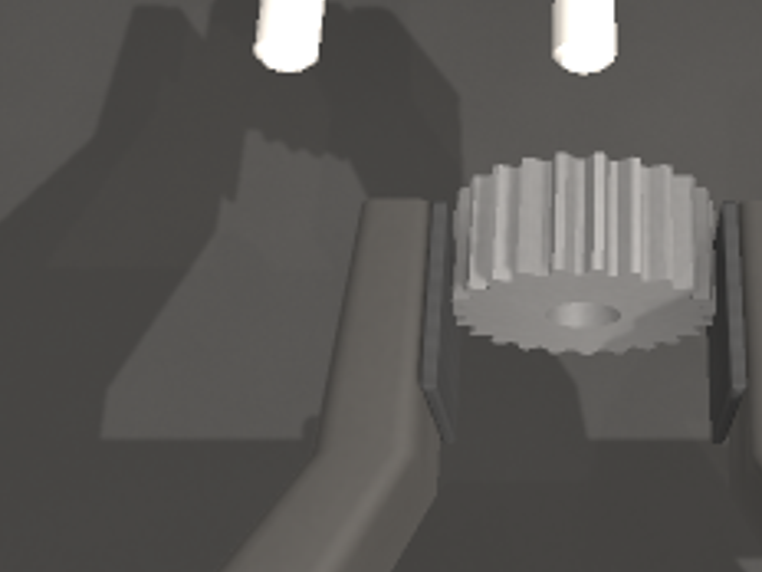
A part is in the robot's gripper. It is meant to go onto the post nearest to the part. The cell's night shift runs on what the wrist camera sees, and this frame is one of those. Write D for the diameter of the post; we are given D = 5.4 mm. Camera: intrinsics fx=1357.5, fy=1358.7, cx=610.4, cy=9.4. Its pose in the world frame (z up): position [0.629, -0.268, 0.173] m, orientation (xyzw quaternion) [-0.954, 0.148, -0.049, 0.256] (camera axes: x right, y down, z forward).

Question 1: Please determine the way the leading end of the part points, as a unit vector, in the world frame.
[0.31, 0.95, -0.01]
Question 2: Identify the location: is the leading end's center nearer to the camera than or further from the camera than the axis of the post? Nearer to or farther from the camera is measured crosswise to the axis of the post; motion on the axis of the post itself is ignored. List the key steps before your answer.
Leading end at [585, 206], post at [584, 62]
Gap along the axis ≈ 12.0 mm
Pushed straight on, it lands at [585, 81]
Its miss has a component of 18.7 px further from the camera
Scale that way ≈ 5.22 px/mm
Offset = 18.7 / 5.22 = 3.6 mm
=> further
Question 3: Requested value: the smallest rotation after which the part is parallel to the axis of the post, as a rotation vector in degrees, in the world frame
[1, 0, 1]
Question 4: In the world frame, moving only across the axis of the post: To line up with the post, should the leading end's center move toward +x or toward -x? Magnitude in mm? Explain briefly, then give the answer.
Move to the right ≈ -0.2 mm, along [0.95, -0.30, 0.00]
Move further from the camera ≈ -3.6 mm, along [0.00, 0.00, -1.00]
x: -0.2 × 0.95 + -3.6 × 0.0 = -0.2 mm
=> 0.2 mm -x
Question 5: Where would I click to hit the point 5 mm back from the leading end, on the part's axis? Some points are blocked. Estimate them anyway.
[584, 262]
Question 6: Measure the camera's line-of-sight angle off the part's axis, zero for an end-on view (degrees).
68
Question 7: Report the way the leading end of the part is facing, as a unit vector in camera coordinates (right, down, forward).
[0.01, -0.86, 0.51]
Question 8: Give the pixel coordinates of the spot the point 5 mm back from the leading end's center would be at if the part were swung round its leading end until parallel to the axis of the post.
[584, 262]
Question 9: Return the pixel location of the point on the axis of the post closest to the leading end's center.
[583, 190]
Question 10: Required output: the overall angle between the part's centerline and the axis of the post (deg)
1
